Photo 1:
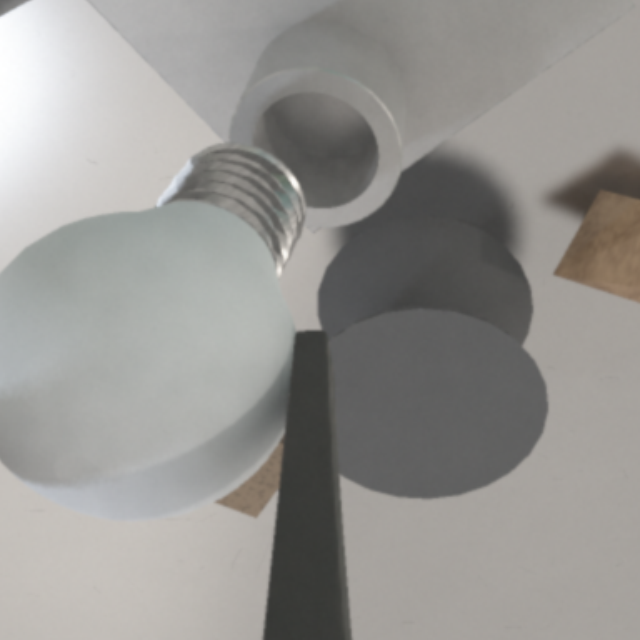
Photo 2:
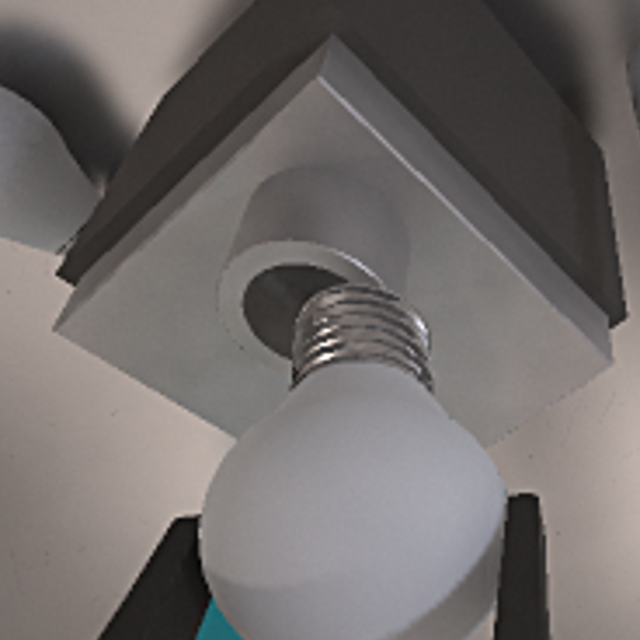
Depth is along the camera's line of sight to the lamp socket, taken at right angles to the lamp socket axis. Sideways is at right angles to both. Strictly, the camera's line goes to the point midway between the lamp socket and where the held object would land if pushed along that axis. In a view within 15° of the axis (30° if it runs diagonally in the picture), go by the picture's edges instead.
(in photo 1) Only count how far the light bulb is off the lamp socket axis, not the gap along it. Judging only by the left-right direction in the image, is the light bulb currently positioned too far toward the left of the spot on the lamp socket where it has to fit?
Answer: Yes
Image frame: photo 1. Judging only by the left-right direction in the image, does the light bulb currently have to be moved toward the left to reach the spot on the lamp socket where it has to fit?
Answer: No
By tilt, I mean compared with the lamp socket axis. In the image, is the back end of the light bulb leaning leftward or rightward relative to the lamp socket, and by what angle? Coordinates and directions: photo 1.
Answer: Leftward, 6°
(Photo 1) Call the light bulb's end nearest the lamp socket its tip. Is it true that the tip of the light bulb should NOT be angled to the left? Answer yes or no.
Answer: no
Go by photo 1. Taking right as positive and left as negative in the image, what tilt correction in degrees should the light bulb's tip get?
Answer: -6°
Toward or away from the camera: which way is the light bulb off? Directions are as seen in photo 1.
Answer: Away from the camera
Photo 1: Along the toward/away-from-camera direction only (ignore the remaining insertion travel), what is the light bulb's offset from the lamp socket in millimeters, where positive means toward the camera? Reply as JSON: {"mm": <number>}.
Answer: {"mm": -8.9}
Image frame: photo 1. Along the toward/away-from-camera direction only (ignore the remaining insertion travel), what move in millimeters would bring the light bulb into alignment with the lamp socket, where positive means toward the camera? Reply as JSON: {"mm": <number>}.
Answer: {"mm": 8.9}
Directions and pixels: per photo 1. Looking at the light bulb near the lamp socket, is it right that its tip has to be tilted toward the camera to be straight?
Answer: No
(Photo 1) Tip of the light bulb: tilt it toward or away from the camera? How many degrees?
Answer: Away, 3°
